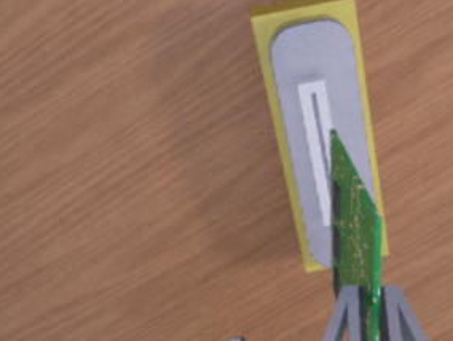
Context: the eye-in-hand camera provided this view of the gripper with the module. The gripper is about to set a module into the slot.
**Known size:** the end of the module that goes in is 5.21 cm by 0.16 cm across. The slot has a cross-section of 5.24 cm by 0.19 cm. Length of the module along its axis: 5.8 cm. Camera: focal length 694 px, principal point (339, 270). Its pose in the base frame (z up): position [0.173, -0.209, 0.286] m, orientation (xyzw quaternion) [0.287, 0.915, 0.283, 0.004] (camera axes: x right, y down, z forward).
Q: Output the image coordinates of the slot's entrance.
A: (324, 157)
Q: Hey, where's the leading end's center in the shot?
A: (332, 210)
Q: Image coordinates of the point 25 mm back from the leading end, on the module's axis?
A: (348, 250)
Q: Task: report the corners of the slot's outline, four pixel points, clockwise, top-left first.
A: (310, 94), (315, 93), (336, 213), (332, 214)
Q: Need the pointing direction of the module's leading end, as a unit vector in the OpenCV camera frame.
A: [-0.18, -0.51, 0.84]
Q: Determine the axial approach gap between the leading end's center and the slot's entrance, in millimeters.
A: 67
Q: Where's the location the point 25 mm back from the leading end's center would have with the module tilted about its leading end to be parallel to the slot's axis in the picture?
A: (346, 251)
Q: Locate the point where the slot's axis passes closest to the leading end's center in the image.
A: (353, 239)
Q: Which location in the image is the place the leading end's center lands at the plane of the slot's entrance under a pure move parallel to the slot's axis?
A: (307, 132)
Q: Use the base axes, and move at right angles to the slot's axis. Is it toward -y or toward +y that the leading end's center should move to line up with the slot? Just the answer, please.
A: +y
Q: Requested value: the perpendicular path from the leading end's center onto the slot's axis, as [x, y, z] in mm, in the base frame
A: [0.1, 12.3, 0.0]
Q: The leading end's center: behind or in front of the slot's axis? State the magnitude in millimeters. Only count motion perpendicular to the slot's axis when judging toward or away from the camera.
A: 12 mm in front
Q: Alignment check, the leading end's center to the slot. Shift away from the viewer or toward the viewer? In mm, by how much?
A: 12 mm away
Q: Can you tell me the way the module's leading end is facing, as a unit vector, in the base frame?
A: [0.03, -0.01, -1.00]
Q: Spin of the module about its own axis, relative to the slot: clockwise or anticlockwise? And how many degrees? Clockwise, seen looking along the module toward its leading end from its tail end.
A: 9° clockwise
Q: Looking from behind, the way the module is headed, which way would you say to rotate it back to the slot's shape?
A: Counterclockwise.
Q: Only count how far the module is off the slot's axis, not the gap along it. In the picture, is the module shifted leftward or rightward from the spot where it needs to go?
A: It's shifted leftward.
